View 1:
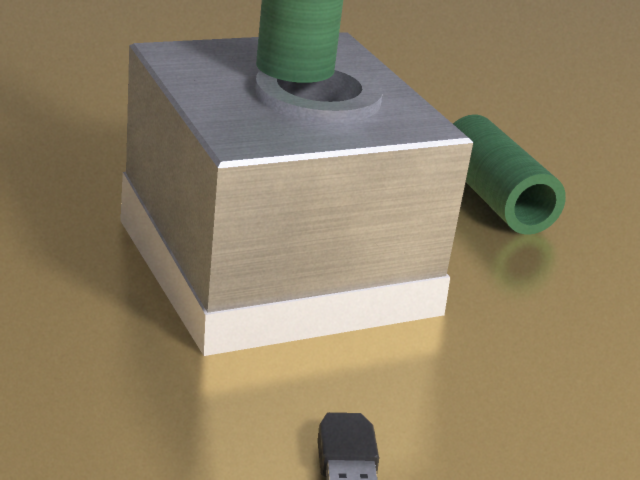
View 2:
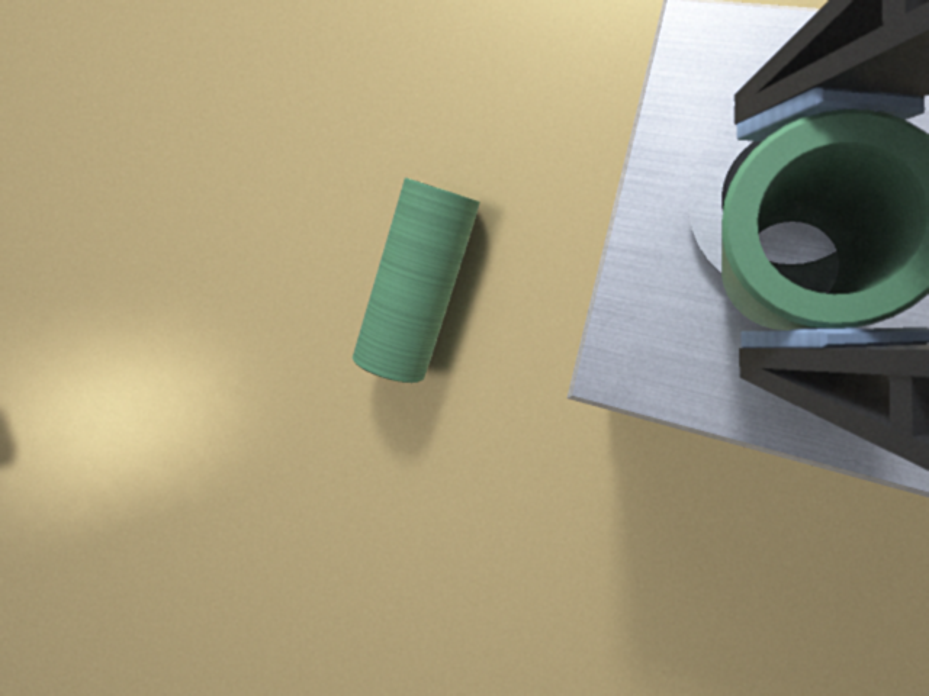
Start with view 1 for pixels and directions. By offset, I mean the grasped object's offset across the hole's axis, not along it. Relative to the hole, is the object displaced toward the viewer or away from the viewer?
Away from the viewer
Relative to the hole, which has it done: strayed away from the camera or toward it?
away
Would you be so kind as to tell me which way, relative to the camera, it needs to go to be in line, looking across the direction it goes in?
Toward the camera
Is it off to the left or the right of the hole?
left
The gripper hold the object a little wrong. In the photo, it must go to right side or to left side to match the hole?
Right side
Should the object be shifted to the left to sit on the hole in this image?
No
